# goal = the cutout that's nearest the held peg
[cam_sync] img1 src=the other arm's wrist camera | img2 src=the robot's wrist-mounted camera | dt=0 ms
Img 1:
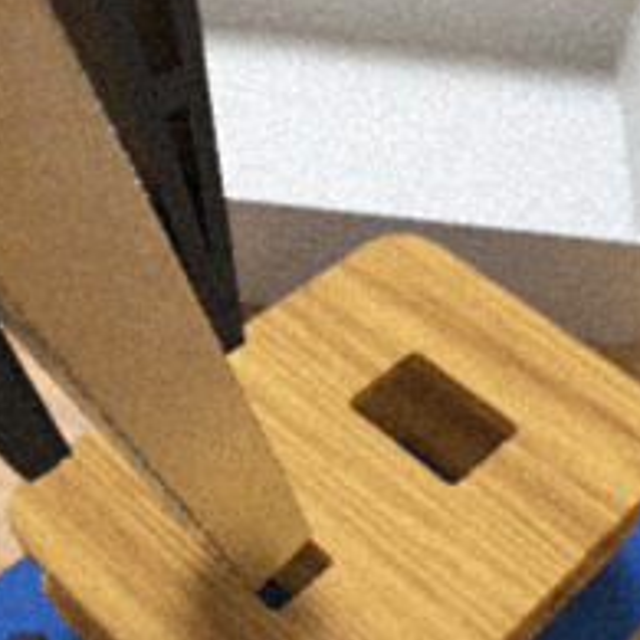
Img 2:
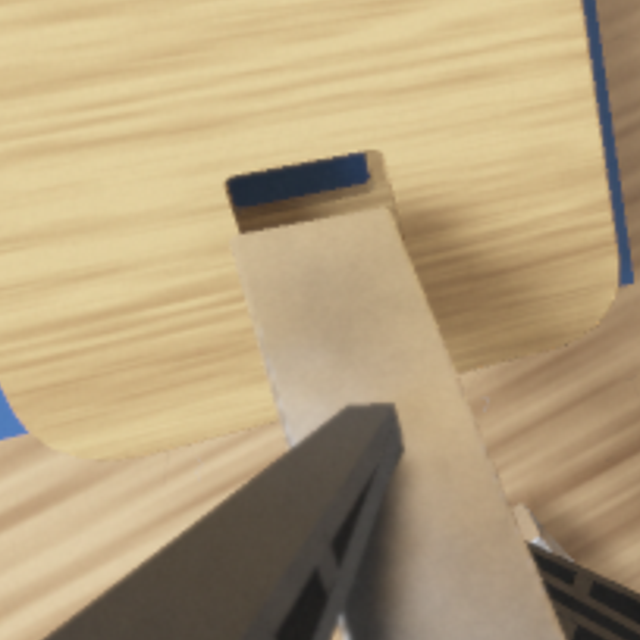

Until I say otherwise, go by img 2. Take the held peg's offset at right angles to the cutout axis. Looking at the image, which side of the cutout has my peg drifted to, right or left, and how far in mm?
Left, 1.8 mm
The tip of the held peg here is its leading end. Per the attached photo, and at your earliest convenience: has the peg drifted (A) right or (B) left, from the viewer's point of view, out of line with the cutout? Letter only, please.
B
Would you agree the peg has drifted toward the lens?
No
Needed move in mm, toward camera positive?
2.4 mm
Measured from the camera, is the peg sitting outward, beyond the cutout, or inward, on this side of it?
Outward
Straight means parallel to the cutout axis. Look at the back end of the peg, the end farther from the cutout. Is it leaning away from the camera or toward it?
Away
